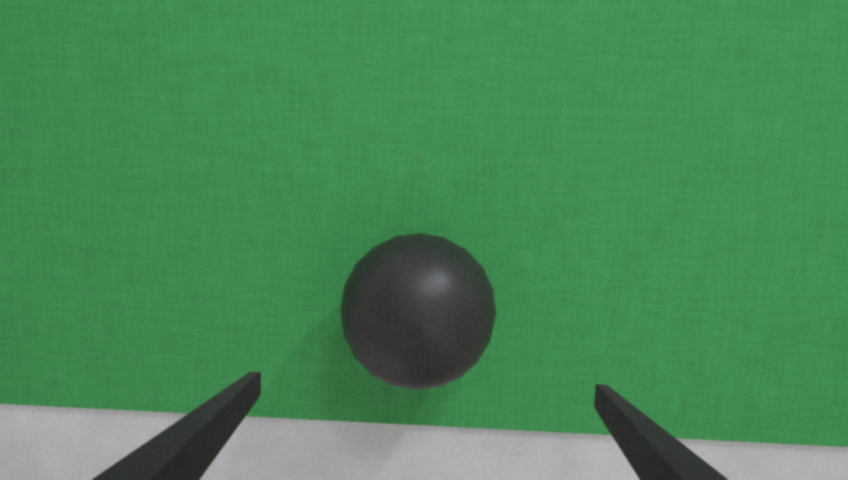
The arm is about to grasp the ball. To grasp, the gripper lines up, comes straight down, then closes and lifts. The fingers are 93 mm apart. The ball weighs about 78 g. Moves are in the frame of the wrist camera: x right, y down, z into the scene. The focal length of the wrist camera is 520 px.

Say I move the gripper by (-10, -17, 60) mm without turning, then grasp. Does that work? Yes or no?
Yes

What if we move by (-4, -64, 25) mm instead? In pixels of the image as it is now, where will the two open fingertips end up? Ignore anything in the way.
(272, 165) and (557, 174)

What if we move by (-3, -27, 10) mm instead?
(260, 284) and (572, 294)

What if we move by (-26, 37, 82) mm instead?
(259, 416) and (472, 424)

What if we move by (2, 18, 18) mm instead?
(286, 423) and (583, 434)
